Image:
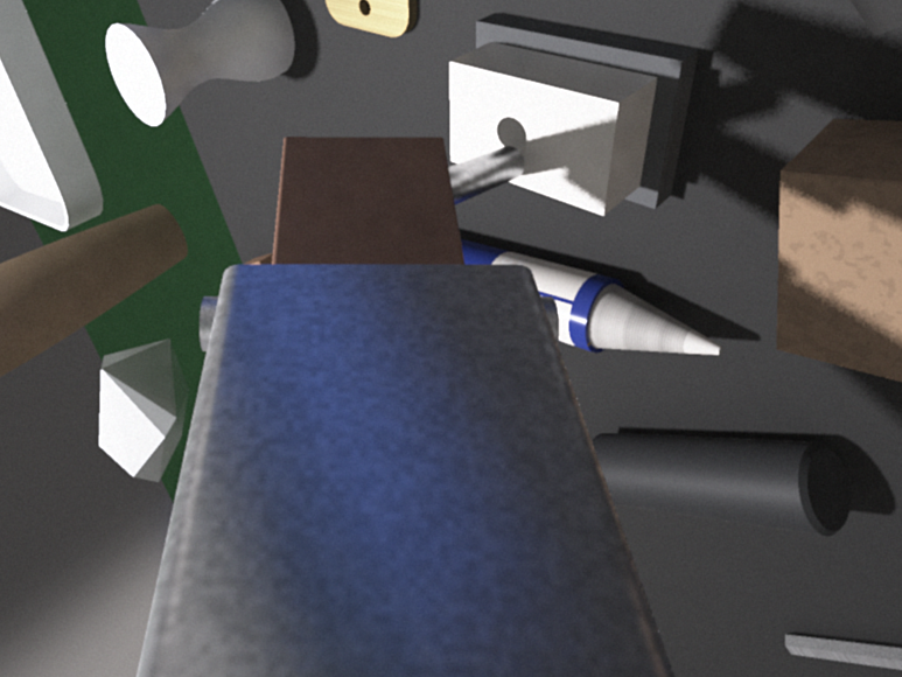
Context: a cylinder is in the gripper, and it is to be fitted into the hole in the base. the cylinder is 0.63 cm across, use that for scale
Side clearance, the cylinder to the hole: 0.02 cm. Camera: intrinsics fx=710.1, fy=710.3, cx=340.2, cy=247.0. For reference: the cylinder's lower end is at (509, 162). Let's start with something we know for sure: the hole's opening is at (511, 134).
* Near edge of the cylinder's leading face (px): (522, 155)
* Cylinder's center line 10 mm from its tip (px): (480, 174)
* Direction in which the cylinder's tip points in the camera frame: [0.67, -0.28, 0.69]
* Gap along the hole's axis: 0.2 cm
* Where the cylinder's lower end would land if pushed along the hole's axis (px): (515, 159)
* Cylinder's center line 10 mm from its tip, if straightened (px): (475, 184)
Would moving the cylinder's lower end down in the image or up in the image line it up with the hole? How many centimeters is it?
0.4 cm up
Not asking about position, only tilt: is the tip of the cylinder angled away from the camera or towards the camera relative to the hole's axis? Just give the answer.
Away
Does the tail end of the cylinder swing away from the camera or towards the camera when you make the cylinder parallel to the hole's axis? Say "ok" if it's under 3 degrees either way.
Away
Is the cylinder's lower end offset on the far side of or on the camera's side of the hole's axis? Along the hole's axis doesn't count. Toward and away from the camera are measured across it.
Far side
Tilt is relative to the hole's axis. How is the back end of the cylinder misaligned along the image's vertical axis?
Tilted up
